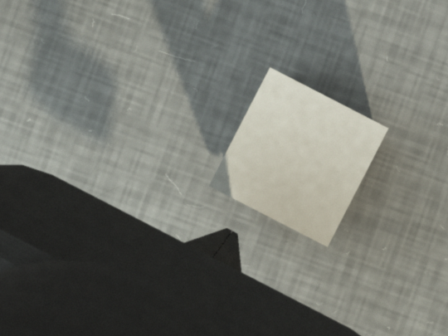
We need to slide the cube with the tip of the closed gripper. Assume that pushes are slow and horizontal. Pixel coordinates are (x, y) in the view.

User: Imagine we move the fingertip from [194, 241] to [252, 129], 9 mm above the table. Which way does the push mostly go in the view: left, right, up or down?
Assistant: up

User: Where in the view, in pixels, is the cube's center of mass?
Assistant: [299, 153]

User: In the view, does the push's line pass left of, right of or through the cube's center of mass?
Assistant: Left of it

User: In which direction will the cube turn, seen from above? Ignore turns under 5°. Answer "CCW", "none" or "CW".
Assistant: CW
